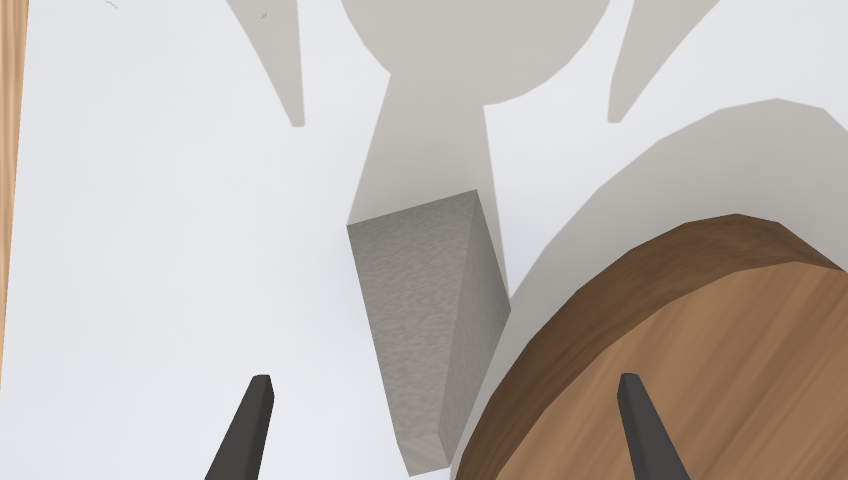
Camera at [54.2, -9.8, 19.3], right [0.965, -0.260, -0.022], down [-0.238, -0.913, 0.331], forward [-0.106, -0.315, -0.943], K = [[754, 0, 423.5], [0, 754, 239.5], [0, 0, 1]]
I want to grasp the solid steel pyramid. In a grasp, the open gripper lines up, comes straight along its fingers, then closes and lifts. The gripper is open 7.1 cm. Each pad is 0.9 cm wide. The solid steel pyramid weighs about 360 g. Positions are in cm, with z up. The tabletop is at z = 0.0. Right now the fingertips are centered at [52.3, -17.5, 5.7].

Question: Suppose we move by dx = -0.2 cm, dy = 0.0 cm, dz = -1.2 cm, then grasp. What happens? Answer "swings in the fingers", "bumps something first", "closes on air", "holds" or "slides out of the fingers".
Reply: holds

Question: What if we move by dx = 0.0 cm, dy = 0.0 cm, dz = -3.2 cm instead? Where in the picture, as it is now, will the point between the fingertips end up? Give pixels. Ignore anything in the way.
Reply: [444, 318]

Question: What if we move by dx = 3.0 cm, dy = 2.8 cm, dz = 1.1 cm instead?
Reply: [568, 246]
